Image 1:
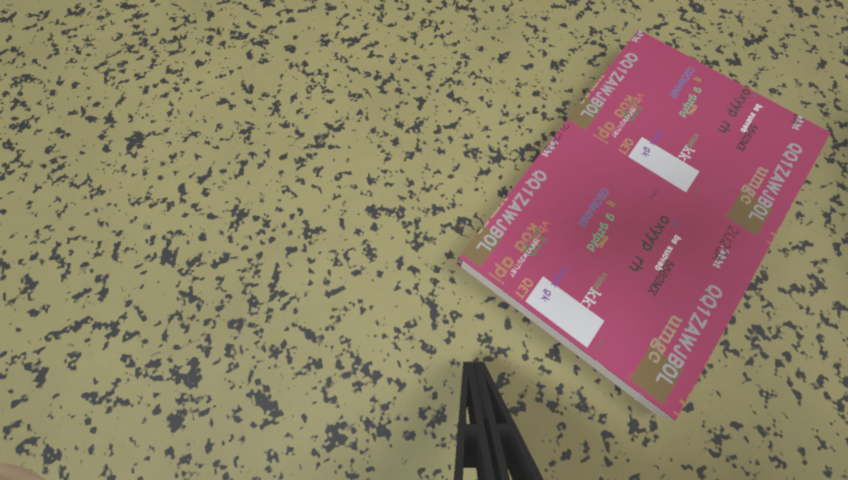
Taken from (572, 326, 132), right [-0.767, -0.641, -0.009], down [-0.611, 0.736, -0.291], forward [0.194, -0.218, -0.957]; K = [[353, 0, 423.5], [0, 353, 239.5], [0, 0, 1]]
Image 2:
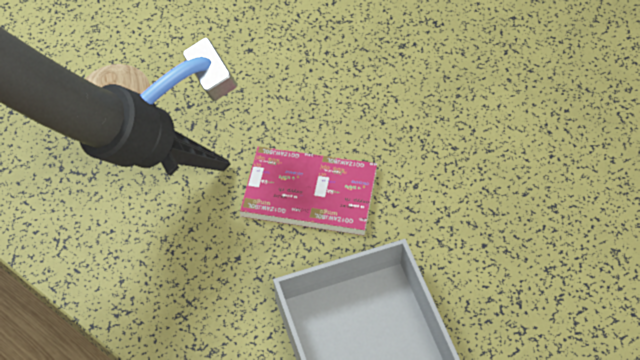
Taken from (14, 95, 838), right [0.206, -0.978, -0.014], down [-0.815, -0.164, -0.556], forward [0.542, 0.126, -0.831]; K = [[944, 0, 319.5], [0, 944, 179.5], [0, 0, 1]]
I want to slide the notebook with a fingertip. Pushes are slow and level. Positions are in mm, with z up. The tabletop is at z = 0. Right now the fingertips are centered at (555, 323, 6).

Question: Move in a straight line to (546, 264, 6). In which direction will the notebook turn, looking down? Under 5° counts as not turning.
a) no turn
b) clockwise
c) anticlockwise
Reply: a

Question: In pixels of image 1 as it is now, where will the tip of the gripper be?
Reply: (591, 260)

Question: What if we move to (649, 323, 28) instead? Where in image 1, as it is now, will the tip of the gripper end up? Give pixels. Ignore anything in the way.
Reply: (251, 182)
